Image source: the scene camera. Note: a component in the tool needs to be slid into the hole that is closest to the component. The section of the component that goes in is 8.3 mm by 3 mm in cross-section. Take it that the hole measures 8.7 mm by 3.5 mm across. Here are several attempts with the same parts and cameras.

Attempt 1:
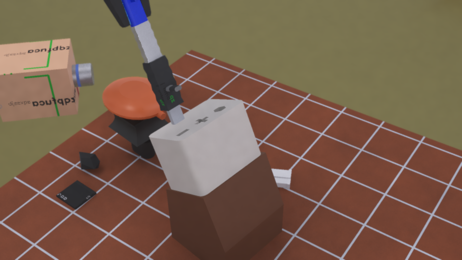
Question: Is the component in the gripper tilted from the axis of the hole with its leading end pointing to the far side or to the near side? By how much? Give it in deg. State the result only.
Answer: 0 deg
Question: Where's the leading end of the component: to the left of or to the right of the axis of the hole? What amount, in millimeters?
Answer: 0 mm
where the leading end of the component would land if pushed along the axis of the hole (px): (182, 132)

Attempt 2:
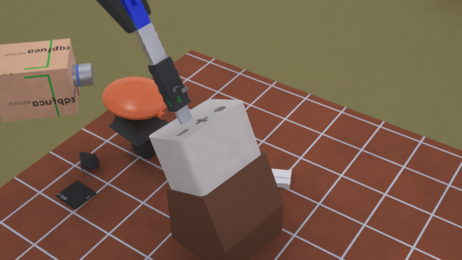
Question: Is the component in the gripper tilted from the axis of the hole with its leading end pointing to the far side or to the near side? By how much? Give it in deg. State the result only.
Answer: far side, 2 deg
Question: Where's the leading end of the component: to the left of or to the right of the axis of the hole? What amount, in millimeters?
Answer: right, 5 mm
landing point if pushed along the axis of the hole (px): (190, 130)
